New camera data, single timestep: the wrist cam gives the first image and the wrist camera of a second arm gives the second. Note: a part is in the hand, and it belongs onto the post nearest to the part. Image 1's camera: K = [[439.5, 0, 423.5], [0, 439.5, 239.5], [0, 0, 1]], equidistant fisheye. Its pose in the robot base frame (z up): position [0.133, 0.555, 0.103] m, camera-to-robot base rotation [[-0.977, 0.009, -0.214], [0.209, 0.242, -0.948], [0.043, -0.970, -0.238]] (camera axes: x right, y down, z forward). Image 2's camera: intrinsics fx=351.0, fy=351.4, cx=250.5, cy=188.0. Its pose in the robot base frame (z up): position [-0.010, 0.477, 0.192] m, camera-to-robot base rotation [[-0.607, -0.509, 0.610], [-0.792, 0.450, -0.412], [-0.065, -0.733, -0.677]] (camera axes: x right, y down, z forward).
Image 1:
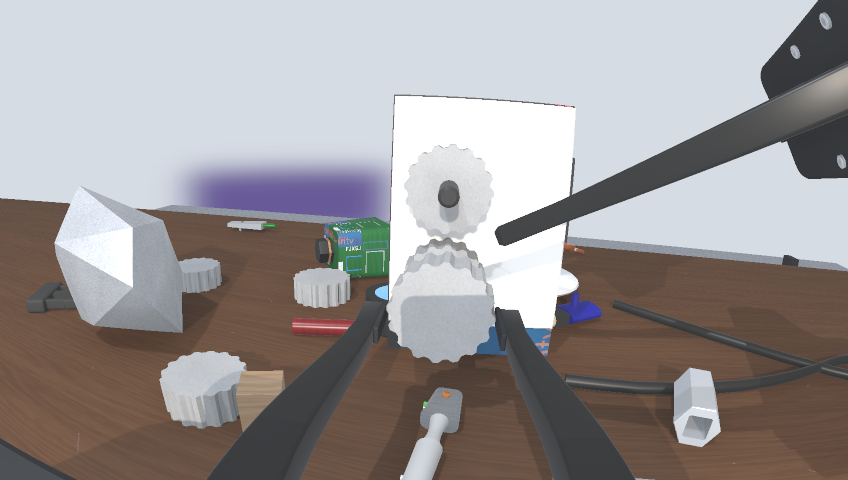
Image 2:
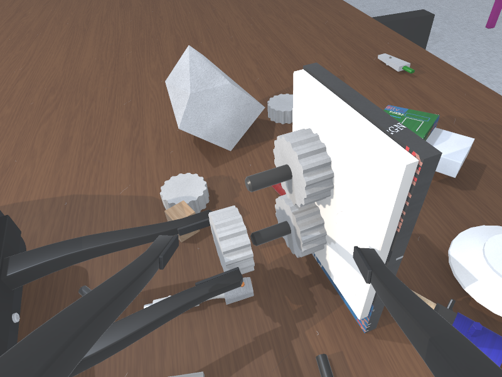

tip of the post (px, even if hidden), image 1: [442, 306]
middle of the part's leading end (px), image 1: [443, 299]
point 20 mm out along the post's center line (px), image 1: [441, 330]
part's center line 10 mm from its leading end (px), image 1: [441, 310]
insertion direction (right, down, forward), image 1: [0.06, -0.24, 0.97]
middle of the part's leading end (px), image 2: [243, 237]
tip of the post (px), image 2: [252, 240]
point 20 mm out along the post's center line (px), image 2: [217, 252]
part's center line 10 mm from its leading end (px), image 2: [225, 243]
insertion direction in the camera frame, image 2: [0.93, -0.30, 0.23]
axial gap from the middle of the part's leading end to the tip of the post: 4.9 mm
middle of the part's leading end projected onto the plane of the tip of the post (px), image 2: [251, 234]
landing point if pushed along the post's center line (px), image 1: [443, 295]
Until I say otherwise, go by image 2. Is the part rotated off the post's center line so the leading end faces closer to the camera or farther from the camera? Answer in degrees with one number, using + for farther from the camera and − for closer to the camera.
-1
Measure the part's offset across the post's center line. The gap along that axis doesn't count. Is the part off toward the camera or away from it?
toward
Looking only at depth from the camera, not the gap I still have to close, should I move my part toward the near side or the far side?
Toward the far side.
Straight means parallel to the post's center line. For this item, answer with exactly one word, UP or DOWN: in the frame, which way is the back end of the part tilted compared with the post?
UP
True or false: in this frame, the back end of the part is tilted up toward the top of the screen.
True
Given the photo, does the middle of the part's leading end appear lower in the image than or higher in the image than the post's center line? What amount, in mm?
higher, 2.8 mm
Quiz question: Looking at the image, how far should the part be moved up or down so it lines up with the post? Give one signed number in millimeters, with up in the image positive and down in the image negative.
-2.8 mm
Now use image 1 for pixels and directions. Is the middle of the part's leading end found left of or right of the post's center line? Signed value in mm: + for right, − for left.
0.2
